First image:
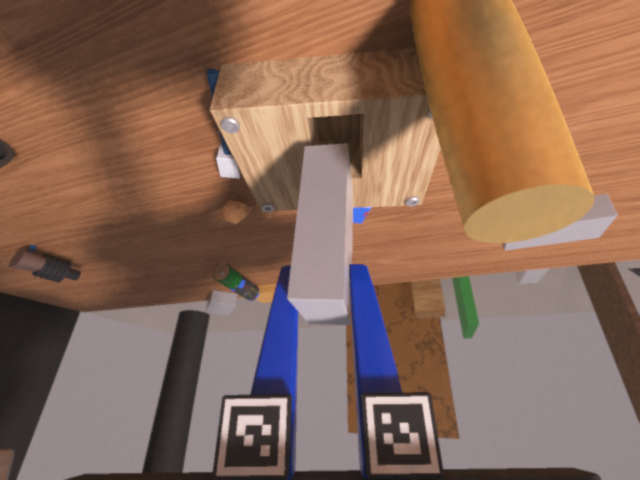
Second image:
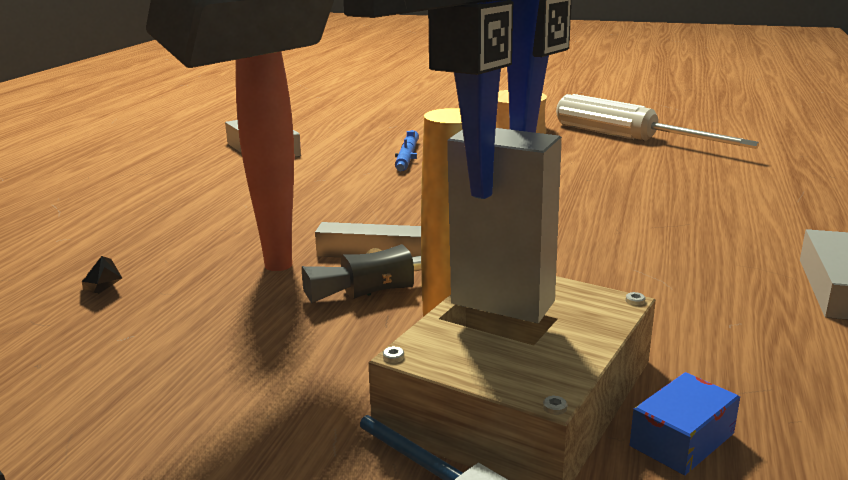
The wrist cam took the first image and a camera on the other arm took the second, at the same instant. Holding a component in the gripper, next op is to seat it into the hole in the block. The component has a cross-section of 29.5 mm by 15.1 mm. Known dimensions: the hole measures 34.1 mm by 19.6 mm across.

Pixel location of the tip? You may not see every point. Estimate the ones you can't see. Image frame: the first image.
(331, 171)
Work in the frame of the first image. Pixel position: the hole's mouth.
(337, 151)
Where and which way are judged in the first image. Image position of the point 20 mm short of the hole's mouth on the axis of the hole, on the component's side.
(337, 193)
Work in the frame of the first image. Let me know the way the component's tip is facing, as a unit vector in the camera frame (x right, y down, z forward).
[0.06, -0.89, 0.45]
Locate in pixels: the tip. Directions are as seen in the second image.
(503, 303)
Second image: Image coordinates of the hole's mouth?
(498, 318)
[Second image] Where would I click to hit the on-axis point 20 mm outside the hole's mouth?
(499, 263)
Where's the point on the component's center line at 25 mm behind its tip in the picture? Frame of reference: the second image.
(503, 232)
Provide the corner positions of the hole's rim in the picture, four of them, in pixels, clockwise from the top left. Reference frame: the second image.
(438, 318), (466, 295), (558, 318), (533, 345)
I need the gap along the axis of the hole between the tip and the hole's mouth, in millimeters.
7.7
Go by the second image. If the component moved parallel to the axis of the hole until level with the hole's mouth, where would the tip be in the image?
(502, 324)
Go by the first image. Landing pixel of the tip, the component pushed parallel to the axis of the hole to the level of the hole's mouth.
(331, 156)
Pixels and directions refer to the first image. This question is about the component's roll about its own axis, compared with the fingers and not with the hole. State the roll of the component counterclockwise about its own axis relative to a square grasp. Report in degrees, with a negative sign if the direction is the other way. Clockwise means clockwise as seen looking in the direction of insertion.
8
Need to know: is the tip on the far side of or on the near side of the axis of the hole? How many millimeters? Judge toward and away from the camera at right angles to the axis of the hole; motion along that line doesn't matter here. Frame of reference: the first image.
3.0 mm to the far side
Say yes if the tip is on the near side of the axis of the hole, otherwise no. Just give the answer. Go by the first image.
No
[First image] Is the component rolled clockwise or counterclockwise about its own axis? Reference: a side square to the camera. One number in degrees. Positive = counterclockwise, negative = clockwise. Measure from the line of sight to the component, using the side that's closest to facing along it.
9
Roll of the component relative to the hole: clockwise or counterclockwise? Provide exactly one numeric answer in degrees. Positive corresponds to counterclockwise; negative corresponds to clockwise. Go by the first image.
3
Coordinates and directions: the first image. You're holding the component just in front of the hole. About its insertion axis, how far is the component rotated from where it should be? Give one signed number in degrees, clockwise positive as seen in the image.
-3°
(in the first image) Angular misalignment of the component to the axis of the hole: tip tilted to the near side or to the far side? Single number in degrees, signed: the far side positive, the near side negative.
0
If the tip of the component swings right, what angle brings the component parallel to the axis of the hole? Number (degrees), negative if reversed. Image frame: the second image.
-1
